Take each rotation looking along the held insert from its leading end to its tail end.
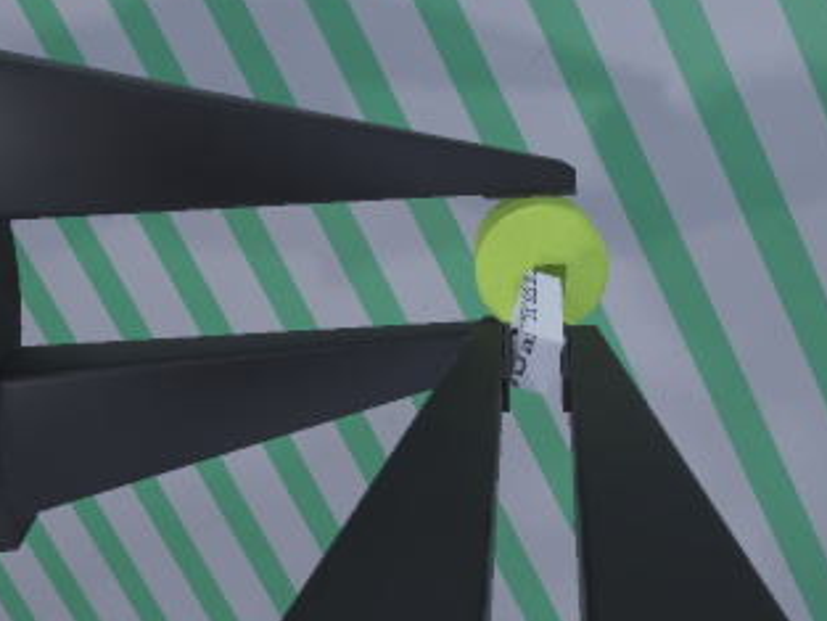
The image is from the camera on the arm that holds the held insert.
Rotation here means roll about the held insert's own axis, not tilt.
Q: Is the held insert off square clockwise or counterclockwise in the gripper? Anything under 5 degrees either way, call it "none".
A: counterclockwise
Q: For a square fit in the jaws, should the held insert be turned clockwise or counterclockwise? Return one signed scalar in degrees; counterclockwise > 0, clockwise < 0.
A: -17
